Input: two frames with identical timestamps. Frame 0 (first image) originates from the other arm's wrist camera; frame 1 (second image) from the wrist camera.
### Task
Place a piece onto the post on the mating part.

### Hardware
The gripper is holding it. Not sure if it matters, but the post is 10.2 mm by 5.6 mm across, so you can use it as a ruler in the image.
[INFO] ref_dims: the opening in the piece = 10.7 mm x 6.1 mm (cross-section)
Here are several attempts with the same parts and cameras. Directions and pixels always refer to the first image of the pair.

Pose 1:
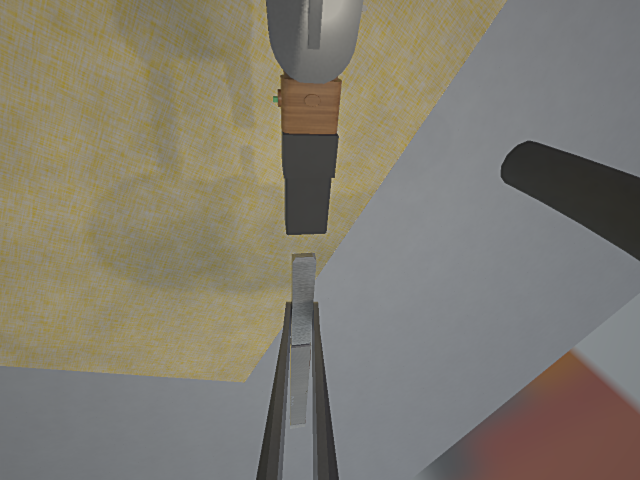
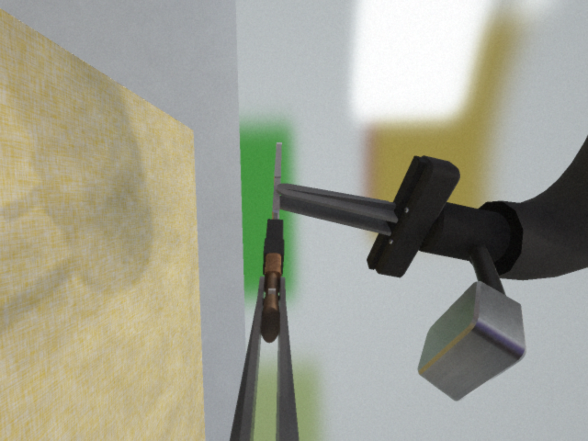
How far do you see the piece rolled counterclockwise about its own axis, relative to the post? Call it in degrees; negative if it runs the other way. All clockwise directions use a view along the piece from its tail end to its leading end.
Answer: 0
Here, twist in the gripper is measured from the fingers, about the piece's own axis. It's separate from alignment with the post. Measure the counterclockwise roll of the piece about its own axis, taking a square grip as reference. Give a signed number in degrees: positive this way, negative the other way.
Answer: 0
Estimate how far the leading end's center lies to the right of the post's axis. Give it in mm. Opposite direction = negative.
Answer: 0
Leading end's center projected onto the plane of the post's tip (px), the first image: (304, 255)

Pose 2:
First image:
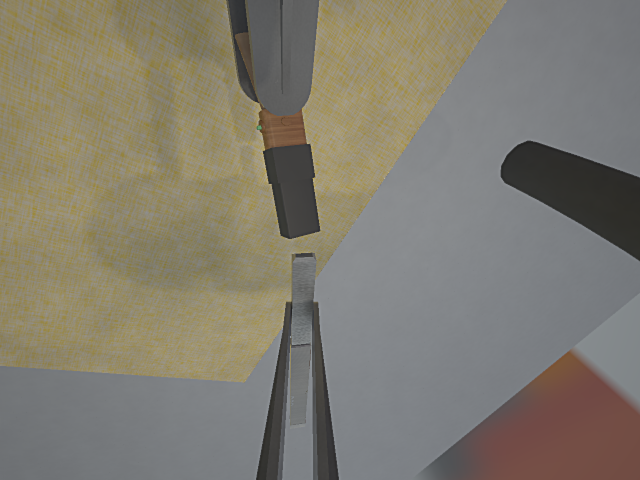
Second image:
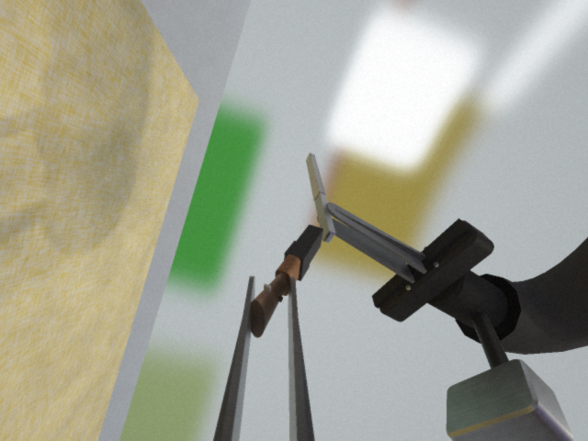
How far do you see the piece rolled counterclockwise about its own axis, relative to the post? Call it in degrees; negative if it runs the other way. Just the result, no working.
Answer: 21
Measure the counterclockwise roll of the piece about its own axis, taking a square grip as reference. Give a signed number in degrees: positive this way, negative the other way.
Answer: 0
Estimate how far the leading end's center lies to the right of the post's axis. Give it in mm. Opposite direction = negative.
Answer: -2
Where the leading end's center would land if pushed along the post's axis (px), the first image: (300, 238)

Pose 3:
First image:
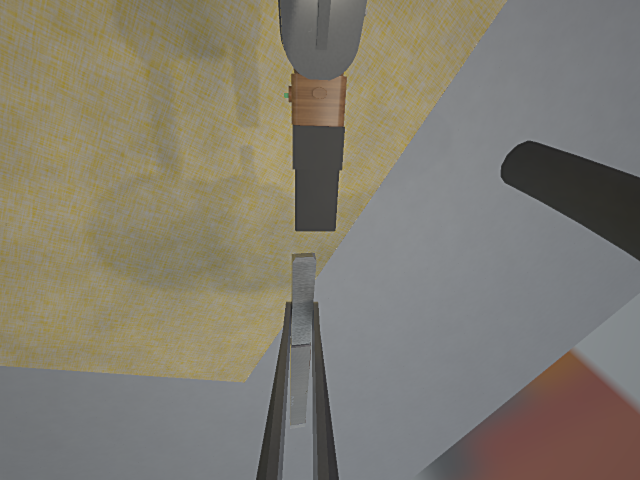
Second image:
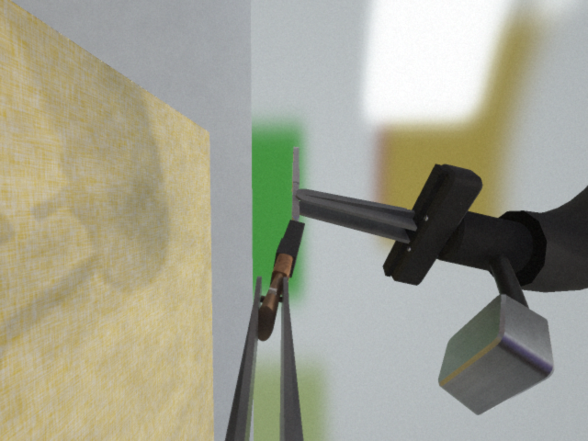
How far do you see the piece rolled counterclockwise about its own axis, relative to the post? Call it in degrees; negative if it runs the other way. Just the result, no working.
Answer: -5
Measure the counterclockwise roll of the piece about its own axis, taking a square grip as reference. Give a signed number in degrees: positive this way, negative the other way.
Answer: -5
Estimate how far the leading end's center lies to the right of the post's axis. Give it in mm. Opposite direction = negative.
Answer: 4
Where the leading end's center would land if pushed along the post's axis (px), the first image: (312, 254)
